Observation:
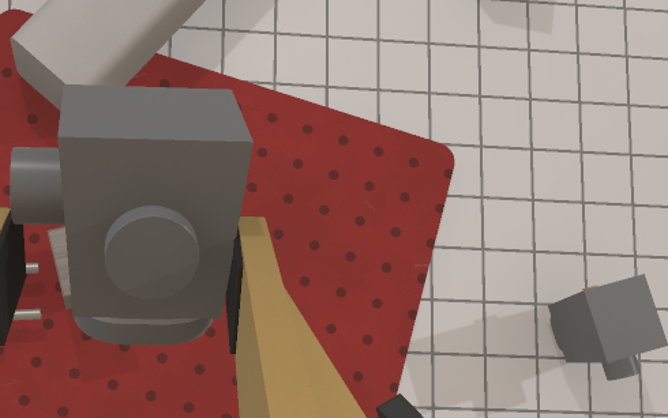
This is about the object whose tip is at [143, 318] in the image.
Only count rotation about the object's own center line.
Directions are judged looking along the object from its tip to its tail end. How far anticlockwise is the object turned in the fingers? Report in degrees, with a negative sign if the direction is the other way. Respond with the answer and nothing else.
-4
